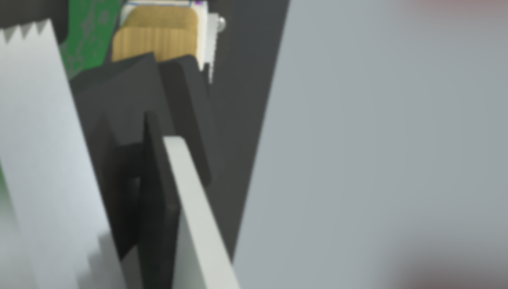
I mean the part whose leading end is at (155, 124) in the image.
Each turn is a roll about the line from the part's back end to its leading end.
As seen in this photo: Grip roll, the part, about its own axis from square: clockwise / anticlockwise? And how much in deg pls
anticlockwise, 18 deg

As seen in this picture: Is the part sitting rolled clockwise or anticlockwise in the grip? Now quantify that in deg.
anticlockwise, 18 deg

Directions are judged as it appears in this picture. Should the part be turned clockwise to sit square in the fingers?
yes

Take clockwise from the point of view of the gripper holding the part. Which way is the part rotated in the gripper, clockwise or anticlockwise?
anticlockwise
